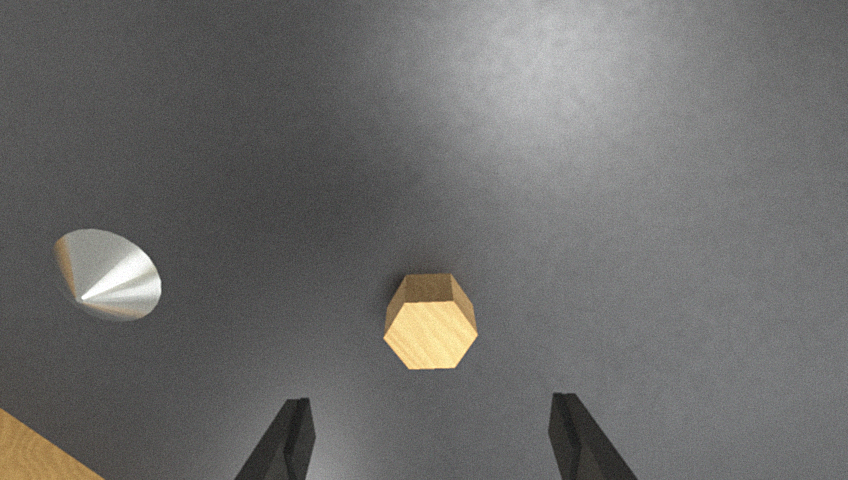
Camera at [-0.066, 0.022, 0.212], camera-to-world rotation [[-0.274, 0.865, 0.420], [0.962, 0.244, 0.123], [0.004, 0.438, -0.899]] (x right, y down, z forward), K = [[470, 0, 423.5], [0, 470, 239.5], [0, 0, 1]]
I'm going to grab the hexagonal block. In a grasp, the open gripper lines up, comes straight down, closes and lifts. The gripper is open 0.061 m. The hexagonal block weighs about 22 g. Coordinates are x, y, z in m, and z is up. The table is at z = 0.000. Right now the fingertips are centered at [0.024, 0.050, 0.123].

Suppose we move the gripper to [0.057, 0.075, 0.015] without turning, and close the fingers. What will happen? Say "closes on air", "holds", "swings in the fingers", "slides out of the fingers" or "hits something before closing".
hits something before closing

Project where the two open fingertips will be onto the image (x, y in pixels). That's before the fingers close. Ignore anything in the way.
[396, 307] and [517, 304]

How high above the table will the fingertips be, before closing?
0.015 m

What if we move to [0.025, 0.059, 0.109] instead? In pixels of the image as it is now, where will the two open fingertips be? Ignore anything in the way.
[352, 388] and [564, 384]

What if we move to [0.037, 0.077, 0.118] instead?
[399, 455] and [613, 450]

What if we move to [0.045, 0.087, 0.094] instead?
[427, 417] and [606, 414]

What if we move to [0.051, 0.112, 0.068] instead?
[481, 389] and [632, 386]
